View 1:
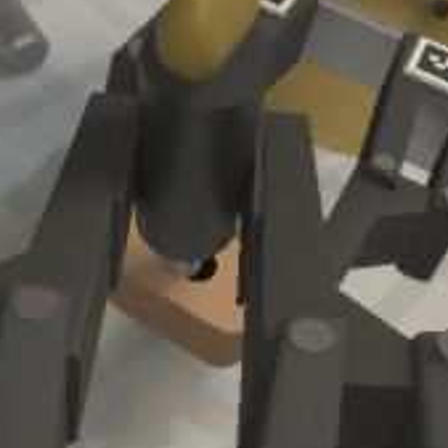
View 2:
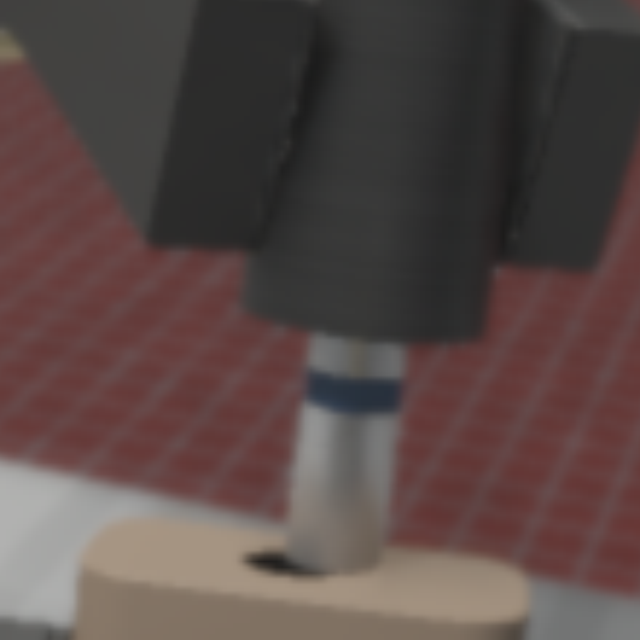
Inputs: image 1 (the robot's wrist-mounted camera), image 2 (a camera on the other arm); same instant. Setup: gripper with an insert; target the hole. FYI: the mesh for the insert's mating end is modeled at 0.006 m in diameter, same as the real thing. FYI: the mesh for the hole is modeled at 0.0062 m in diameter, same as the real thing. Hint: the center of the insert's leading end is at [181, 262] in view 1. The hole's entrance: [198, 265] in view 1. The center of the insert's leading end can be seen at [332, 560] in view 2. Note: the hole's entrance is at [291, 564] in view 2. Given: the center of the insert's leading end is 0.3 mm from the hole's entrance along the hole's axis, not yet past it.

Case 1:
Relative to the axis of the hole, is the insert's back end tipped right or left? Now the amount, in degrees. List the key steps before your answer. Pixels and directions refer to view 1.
Tip at [181, 262]
50 mm back along its center line: [203, 70]
If it were straight, that would be at [202, 82]
The difference has a component of 0.3 px left
At about 8.56 px/mm, that's 0.3 / 8.56 = 0.0 mm
Its back end leans asin(0.0 / 50) = 0° that way
Answer: 0°
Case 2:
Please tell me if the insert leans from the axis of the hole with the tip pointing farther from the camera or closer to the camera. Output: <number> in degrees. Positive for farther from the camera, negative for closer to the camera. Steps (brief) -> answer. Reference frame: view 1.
If it were straight, the insert would be seen about 25° from end-on
It's seen about 27° from end-on
Its back end leans 27 - 25 = 2° farther from the camera, so its tip points closer to the camera
Answer: -2
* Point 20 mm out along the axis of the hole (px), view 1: [207, 207]
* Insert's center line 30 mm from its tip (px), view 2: [391, 75]
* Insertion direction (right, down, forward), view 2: [-0.09, 0.98, 0.15]
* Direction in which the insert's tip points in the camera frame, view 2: [-0.10, 0.98, 0.19]
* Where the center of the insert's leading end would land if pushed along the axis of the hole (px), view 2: [331, 564]
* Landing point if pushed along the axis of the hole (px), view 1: [181, 263]
